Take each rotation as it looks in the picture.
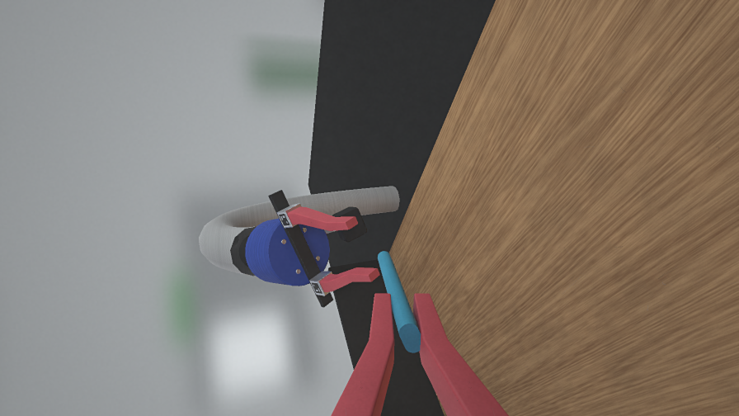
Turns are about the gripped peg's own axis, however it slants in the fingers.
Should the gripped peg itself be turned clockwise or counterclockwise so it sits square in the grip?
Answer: clockwise
